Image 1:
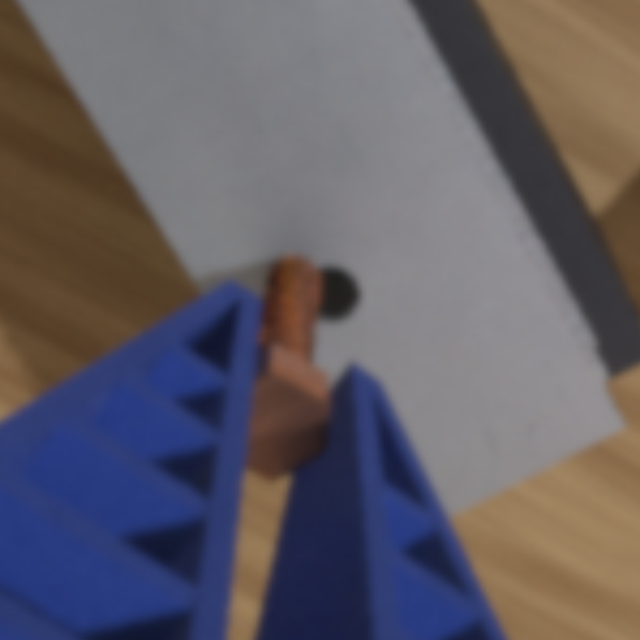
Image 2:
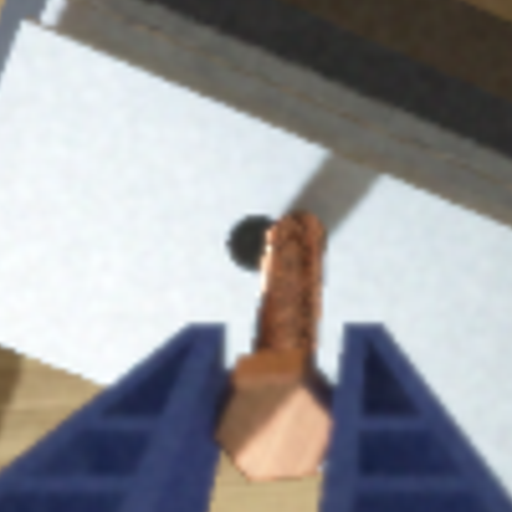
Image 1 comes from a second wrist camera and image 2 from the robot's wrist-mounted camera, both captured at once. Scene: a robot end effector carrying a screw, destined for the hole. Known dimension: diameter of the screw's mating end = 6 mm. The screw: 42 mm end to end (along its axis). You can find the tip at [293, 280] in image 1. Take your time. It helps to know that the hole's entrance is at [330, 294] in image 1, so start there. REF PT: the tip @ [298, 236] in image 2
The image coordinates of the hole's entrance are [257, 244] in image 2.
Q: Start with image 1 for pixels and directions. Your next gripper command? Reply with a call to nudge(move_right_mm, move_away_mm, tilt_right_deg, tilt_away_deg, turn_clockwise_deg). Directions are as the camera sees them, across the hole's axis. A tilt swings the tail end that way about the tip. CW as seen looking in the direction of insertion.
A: nudge(4.1, 1.1, 0, 2, 0)
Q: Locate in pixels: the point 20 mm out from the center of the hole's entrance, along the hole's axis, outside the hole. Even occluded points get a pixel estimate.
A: [323, 362]
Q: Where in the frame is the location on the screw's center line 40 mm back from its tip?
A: [272, 416]
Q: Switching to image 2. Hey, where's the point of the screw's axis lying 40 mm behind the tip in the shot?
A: [276, 419]
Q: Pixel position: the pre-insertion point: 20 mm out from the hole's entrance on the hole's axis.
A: [240, 318]
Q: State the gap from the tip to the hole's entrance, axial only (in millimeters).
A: 0.2 mm
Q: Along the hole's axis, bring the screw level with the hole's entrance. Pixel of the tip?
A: [298, 235]
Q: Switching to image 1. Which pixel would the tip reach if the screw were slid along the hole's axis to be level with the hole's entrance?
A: [294, 279]
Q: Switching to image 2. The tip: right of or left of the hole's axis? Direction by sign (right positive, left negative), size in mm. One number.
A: 3.9
